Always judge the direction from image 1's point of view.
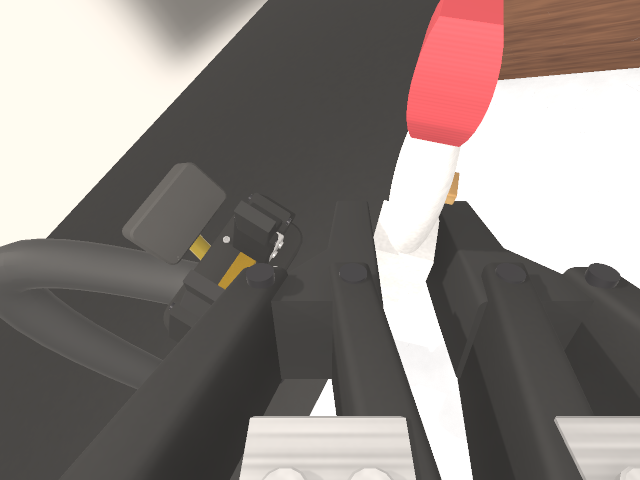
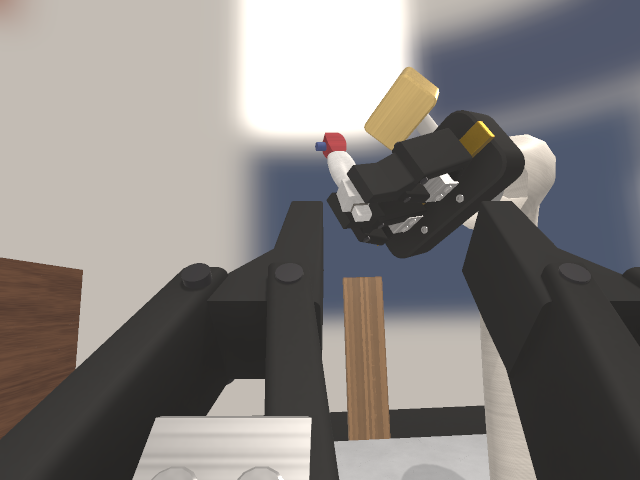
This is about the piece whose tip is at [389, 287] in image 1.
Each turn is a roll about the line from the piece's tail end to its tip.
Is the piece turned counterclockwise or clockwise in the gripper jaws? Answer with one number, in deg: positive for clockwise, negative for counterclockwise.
+16

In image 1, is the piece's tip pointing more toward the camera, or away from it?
away

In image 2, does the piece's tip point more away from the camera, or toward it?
toward
